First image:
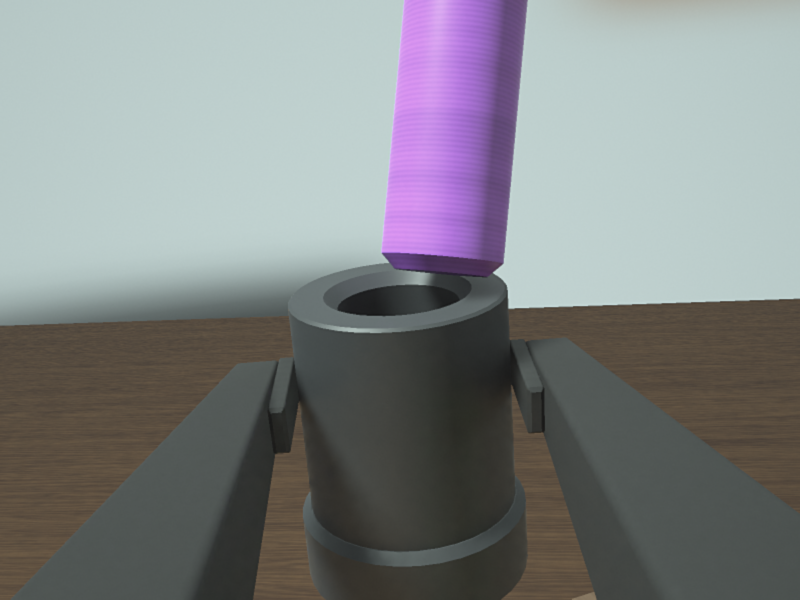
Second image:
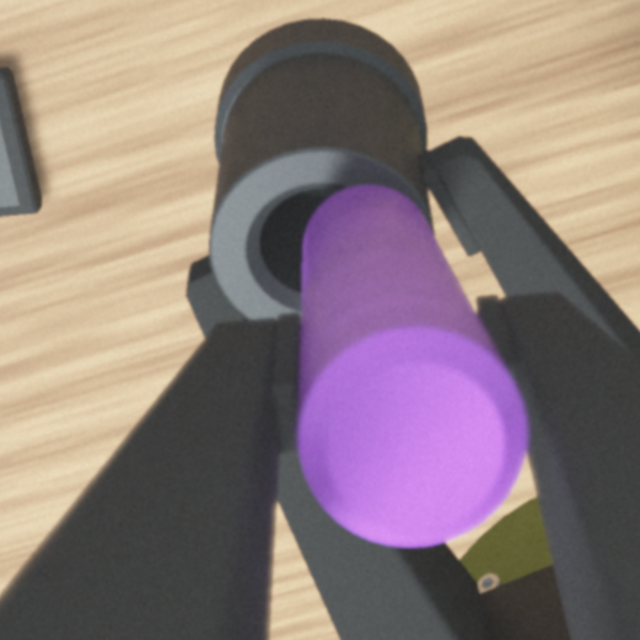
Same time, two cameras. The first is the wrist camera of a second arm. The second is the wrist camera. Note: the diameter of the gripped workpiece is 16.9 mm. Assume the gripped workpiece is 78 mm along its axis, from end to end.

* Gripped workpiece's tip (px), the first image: [440, 273]
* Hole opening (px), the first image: [397, 291]
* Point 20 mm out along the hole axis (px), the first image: [385, 147]
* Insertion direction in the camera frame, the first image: [0.07, 0.95, 0.31]
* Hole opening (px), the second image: [322, 250]
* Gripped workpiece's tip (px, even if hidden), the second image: [367, 245]
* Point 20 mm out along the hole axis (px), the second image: [323, 336]
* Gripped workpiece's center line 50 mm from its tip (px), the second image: [391, 345]
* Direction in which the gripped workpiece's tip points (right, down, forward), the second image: [-0.07, -0.18, 0.98]
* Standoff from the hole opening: 0.0024 m
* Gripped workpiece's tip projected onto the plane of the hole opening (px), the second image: [366, 236]
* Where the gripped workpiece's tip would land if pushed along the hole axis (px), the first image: [442, 289]

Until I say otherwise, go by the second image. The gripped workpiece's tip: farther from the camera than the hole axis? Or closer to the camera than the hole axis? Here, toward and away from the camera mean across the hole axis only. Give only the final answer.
Closer

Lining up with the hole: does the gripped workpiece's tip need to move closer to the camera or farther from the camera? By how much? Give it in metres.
Farther, 0.0019 m

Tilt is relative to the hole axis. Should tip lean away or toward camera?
toward
